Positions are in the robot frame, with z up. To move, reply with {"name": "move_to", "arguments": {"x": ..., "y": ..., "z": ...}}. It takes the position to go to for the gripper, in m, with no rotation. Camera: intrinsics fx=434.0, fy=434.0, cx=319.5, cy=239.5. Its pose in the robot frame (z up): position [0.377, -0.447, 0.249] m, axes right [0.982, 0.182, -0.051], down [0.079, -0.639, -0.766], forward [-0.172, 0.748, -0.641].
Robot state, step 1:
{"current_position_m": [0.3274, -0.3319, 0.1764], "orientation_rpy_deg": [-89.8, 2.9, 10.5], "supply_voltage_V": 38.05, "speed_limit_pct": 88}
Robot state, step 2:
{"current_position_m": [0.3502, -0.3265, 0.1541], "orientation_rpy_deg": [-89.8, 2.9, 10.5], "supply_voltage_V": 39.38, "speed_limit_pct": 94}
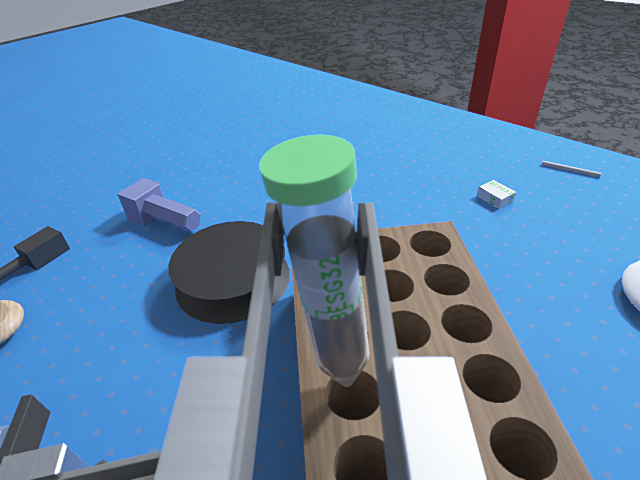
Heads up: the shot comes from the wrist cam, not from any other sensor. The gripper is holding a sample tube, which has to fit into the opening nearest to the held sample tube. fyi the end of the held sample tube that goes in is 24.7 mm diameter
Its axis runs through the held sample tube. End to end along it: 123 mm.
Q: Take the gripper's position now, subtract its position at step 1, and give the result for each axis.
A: [0.0228, 0.0054, -0.0223]
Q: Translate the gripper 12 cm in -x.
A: {"name": "move_to", "arguments": {"x": 0.2302, "y": -0.3265, "z": 0.1541}}
